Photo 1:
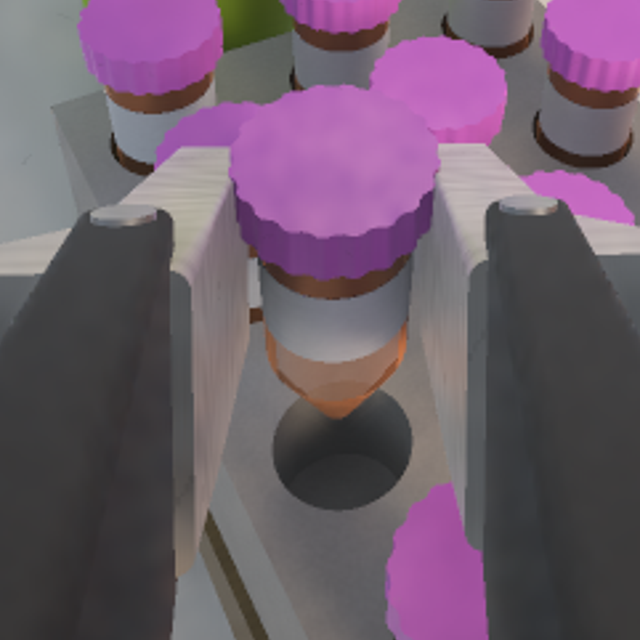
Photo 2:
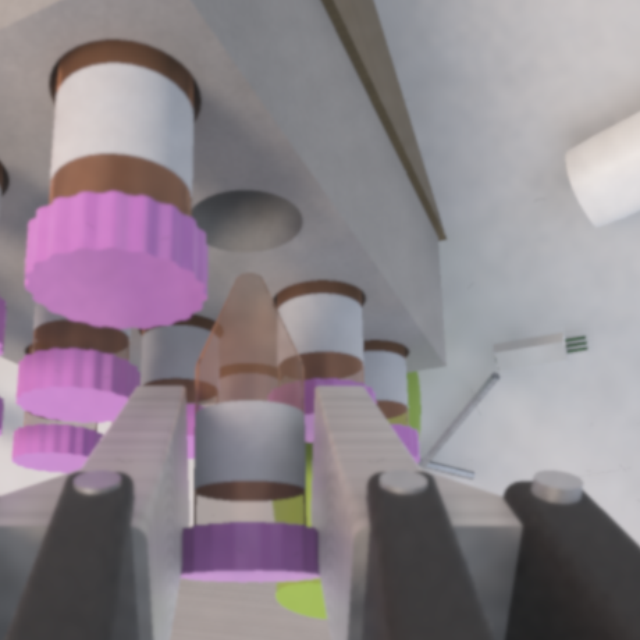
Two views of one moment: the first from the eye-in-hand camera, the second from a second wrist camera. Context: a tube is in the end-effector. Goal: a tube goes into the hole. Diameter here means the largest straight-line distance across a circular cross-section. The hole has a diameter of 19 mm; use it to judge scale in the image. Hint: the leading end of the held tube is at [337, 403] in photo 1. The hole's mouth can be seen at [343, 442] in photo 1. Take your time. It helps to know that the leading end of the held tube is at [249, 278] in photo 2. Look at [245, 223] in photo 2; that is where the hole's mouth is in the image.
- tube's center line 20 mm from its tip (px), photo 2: [249, 396]
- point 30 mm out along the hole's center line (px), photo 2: [244, 397]
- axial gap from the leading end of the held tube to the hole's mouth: 10 mm

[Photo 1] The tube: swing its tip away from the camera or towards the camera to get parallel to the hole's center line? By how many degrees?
0°

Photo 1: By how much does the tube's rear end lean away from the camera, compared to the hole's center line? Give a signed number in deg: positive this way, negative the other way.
0
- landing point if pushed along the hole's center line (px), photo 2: [249, 224]
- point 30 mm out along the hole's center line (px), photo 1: [343, 315]
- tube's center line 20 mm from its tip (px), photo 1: [337, 315]
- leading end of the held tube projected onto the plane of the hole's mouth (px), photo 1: [337, 441]

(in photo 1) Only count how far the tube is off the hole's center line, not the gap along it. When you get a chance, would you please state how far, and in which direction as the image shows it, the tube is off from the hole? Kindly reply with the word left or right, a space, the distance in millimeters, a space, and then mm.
left 1 mm

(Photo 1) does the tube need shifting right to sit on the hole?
yes

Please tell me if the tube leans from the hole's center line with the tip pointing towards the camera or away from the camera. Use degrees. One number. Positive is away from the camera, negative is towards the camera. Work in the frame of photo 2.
0
